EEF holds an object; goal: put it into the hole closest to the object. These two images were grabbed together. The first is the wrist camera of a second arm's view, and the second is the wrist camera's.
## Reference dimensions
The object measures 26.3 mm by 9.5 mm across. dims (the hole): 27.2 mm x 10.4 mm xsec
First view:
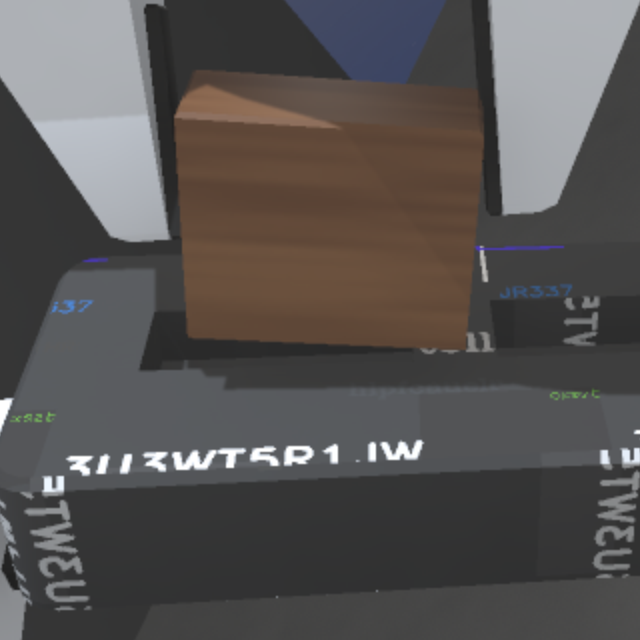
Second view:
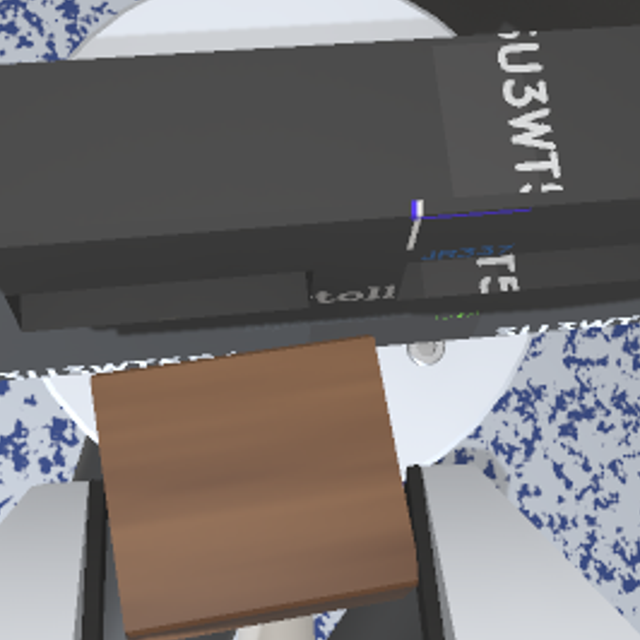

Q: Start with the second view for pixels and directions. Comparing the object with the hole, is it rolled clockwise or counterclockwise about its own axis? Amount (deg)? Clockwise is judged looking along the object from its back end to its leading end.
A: 3° clockwise
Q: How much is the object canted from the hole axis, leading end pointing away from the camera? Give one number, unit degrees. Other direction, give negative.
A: -1
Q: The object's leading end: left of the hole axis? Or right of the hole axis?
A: Right
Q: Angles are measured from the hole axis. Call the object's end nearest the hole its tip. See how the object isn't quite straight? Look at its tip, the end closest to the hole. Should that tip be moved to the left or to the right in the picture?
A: Right
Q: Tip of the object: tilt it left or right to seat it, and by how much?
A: Right by 4°
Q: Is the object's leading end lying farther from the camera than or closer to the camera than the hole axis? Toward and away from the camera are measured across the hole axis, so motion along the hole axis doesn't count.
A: Farther
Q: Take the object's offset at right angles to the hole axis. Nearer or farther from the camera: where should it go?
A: nearer
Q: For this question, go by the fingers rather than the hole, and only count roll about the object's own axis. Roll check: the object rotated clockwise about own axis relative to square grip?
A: Yes
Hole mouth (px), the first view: [281, 335]
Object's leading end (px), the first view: [332, 318]
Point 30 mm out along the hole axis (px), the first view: [254, 67]
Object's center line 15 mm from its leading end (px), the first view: [334, 186]
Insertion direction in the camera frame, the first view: [-0.04, 0.84, 0.54]
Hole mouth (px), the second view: [164, 302]
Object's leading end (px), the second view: [232, 366]
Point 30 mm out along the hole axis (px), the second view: [190, 629]
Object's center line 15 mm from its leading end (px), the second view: [257, 521]
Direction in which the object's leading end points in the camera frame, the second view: [-0.19, -0.94, 0.28]
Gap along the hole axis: 5.3 mm
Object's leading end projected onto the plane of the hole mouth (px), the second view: [227, 313]
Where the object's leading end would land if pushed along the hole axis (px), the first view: [335, 361]
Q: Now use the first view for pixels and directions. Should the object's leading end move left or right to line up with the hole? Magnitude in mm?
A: 5.2 mm left
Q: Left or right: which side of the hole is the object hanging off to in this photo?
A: right
